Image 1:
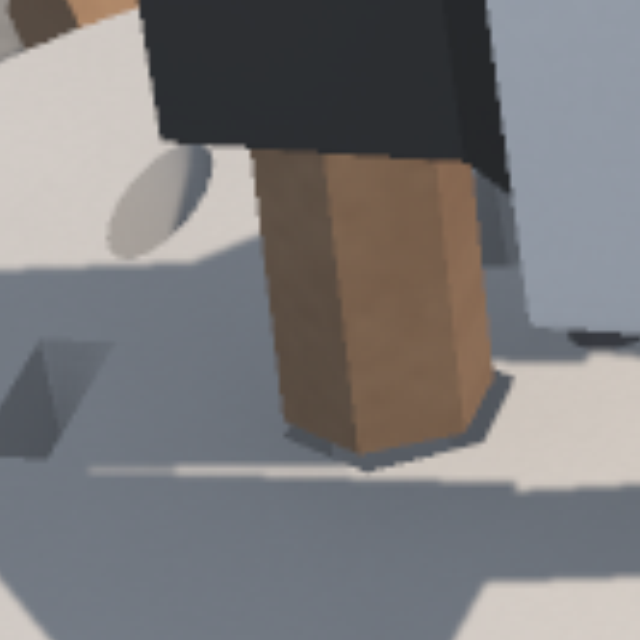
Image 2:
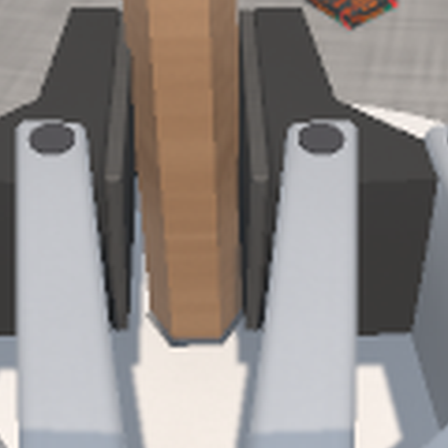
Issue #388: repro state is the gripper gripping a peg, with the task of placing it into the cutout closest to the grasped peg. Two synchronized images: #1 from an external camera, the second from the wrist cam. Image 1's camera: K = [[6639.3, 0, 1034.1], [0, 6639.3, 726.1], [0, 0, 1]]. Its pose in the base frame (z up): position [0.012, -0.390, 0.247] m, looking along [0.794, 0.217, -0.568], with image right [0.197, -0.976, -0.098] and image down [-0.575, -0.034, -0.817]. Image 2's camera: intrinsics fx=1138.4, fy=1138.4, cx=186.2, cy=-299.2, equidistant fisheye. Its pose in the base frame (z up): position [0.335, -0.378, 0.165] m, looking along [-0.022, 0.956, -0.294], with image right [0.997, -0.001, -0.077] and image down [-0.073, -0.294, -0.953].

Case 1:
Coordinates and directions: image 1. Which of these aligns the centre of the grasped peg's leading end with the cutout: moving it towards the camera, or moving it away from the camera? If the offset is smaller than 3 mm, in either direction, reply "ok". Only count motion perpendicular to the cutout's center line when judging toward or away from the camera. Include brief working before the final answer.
Image 1: tip at (389, 399), cutout at (399, 407)
Image 2: tip at (196, 307), cutout at (196, 313)
Let g be the gap along the axis, d the offset away from image 1's camera, and s the offset to the right in image 1
s ≈ -0.5 mm
In image 1 it looks 0.6 mm out along the axis: 0.86 g + 0.52 d = 0.6
In image 2 it looks 0.0 mm across the axis (right is positive): 0.96 d + 0.3 s = 0.0
Solving: g = 0.6 mm, d = 0.2 mm
=> ok
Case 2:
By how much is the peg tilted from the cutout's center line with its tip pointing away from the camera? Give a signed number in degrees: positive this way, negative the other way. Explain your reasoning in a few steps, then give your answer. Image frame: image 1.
If it were straight, the peg would be seen about 59° from end-on
It's seen about 60° from end-on
Its back end leans 60 - 59 = 1° away from the camera, so its tip points towards the camera
=> -1
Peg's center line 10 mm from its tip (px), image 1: (372, 251)
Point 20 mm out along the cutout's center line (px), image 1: (346, 112)
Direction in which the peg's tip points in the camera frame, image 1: [0.04, 0.84, 0.55]
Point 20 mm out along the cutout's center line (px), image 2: (185, 211)
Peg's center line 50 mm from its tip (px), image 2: (181, 24)
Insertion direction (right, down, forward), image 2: [0.08, 0.95, 0.29]
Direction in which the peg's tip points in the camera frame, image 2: [0.04, 0.94, 0.34]
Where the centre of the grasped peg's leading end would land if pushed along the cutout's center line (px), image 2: (196, 310)
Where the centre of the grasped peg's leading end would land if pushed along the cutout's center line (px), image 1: (390, 407)
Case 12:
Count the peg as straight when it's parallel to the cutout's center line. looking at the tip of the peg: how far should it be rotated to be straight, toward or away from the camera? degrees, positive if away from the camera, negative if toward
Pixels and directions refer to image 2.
-3°
